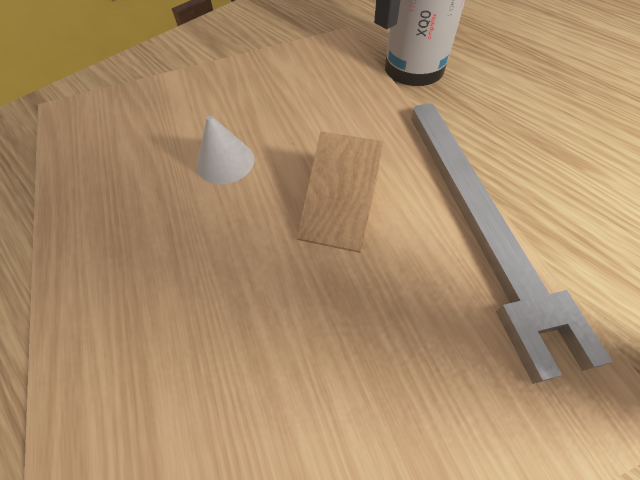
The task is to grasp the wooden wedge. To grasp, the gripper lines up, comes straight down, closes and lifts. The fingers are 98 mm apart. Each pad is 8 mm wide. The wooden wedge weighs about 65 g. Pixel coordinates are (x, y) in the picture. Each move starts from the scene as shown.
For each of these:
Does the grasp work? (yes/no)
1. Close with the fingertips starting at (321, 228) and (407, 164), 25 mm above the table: no
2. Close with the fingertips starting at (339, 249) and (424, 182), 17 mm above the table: no
